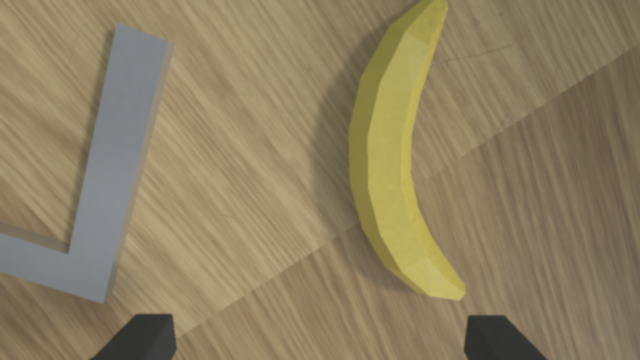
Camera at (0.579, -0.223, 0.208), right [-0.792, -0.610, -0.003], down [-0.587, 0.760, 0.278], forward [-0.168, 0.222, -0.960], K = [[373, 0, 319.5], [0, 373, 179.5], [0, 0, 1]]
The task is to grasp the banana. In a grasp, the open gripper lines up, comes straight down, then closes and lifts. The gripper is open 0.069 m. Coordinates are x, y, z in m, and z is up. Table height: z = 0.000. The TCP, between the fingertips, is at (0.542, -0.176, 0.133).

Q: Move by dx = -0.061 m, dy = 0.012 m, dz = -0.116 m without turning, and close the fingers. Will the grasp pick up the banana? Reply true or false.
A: false

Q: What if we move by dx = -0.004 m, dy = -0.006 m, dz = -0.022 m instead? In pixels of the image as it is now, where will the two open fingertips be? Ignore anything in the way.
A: (226, 274) and (461, 275)

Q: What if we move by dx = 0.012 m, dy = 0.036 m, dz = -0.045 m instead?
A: (142, 297) and (328, 298)

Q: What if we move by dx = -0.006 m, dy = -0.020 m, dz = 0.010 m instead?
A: (234, 314) and (575, 315)

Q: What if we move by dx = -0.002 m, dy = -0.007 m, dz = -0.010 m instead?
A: (210, 293) and (477, 294)

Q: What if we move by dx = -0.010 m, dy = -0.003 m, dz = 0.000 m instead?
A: (218, 344) and (506, 346)
